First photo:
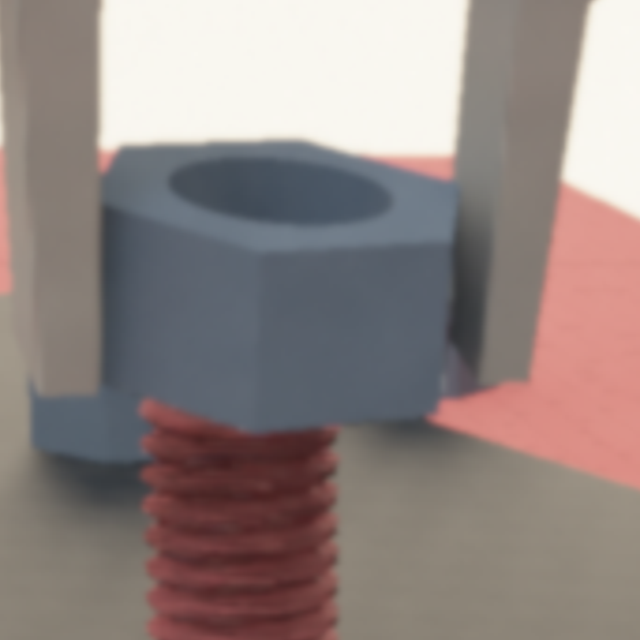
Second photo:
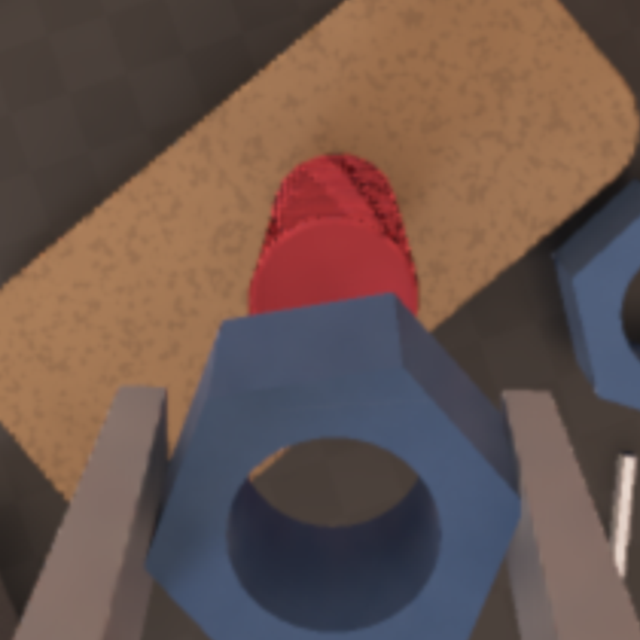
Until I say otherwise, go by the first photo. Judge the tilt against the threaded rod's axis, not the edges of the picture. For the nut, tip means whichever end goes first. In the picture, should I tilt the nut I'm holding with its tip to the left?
No
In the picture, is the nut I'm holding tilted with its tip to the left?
Yes
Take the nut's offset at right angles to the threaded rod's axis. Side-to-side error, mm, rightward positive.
3.2 mm
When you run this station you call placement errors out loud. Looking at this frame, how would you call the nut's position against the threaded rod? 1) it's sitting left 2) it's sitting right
2
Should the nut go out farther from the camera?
Yes
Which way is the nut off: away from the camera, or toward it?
toward
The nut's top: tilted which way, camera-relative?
Toward the camera.
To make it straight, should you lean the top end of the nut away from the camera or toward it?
away
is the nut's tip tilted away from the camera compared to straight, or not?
yes
